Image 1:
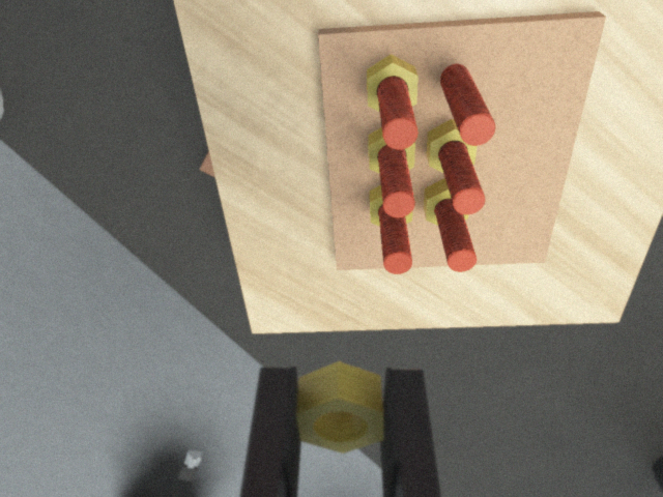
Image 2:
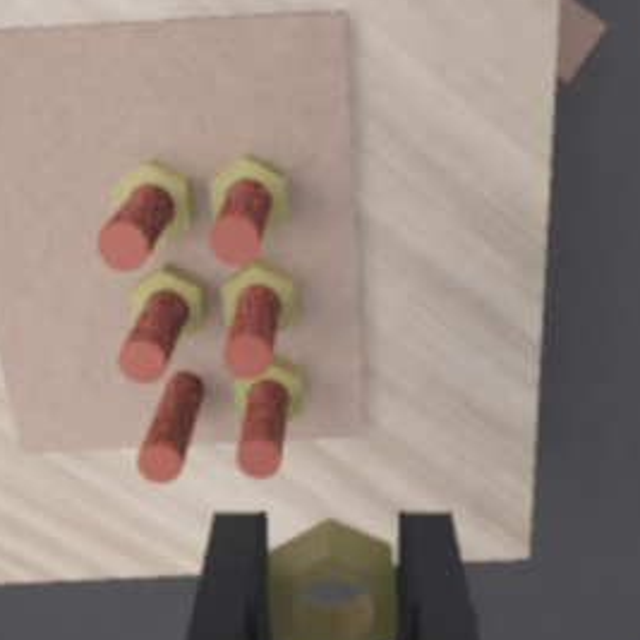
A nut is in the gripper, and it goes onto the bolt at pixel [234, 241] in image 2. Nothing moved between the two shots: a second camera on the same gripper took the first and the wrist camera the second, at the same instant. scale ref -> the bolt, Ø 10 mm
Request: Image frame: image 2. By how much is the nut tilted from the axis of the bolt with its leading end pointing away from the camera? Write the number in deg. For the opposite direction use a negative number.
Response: 0
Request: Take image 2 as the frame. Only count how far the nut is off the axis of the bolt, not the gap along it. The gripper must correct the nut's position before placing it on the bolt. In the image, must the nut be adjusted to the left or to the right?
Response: To the left
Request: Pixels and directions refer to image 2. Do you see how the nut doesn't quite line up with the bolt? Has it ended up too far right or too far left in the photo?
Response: It's ended up too far right.
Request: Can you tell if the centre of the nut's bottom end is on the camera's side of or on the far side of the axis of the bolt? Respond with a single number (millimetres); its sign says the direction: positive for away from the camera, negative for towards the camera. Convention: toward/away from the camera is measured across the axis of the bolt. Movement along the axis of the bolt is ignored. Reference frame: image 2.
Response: 22.3
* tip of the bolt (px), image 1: [398, 264]
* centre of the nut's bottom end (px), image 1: [341, 389]
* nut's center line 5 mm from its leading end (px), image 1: [340, 411]
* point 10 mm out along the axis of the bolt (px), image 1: [400, 284]
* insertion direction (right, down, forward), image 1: [0.02, -0.63, 0.78]
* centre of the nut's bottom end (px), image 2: [333, 573]
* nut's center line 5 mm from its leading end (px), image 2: [333, 596]
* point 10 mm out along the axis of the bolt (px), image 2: [228, 257]
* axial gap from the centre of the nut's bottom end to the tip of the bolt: 69.0 mm
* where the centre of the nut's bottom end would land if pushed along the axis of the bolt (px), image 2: [334, 367]
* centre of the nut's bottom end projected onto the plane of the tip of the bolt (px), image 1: [341, 199]
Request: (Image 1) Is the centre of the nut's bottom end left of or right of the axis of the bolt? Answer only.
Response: left
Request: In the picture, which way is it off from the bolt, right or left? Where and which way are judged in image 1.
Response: left
